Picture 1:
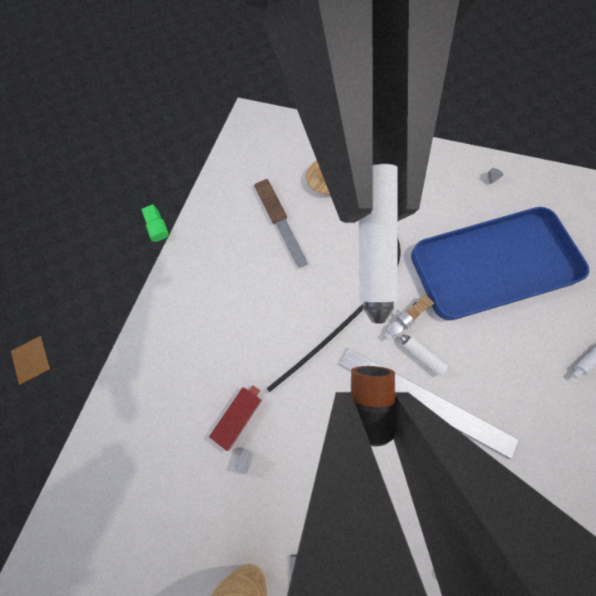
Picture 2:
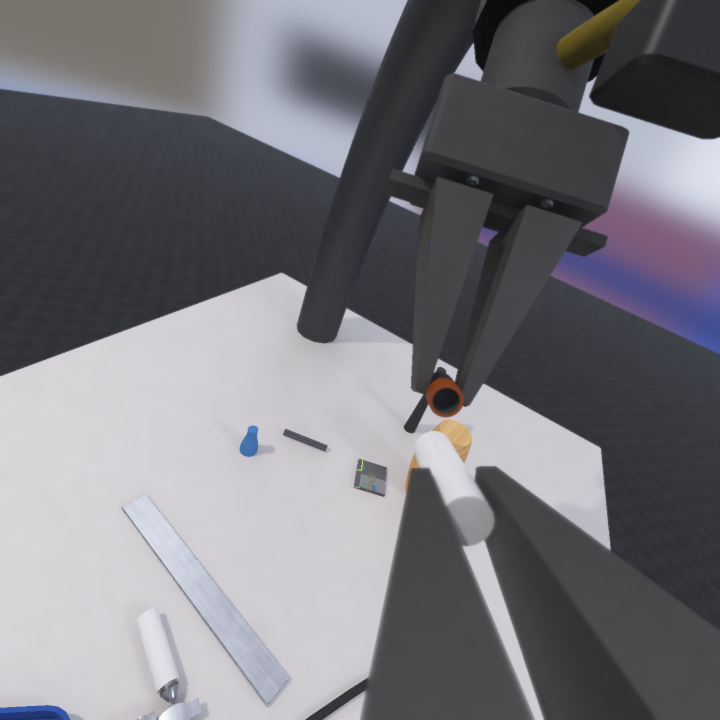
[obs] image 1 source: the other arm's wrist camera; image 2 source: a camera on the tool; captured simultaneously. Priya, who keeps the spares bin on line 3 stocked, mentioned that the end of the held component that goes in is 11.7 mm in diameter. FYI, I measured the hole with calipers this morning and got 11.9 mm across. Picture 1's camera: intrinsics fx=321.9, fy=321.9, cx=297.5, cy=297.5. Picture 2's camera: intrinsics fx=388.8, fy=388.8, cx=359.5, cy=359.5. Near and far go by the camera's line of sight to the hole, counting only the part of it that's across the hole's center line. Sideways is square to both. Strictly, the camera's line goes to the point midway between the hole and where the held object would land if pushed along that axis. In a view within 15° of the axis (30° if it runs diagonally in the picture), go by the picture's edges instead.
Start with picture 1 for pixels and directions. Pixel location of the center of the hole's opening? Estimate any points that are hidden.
(372, 371)
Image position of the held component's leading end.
(378, 322)
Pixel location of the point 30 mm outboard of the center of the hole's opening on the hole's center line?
(373, 285)
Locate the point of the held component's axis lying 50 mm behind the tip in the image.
(377, 190)
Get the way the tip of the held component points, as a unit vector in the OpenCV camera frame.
[0.03, 0.99, 0.11]
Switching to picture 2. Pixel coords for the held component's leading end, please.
(428, 440)
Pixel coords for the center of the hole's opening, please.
(446, 401)
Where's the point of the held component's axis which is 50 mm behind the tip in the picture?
(459, 506)
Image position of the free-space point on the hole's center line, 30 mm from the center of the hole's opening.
(459, 427)
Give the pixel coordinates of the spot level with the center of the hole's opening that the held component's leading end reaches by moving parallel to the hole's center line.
(424, 425)
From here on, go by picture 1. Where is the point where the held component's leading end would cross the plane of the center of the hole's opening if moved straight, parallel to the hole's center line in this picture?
(377, 361)
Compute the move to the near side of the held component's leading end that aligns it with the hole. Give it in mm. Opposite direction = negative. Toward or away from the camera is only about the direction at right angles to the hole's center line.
14.6
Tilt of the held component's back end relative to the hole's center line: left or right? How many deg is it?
Left, 1°
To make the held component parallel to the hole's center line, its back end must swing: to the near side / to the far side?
Far side
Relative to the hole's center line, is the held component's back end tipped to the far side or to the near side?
Near side
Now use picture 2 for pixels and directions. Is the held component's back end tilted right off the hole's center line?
Yes
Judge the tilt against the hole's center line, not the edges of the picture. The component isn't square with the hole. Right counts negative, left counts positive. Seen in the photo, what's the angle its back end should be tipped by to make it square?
4°
